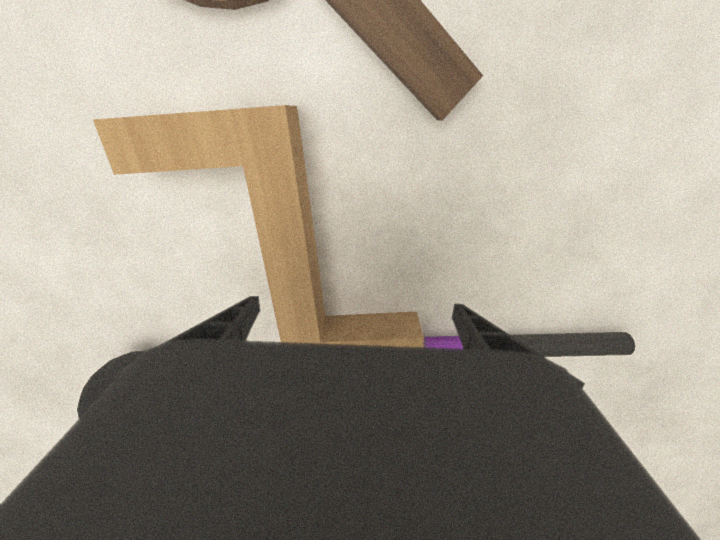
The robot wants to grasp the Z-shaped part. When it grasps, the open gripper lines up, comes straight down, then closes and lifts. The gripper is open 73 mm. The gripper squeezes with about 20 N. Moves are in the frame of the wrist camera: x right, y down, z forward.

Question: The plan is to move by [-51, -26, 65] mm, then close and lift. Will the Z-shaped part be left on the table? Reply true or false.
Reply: false

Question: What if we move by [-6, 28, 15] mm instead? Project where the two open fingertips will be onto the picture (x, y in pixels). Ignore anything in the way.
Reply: [256, 365] and [428, 371]

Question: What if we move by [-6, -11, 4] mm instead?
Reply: [246, 273] and [433, 281]
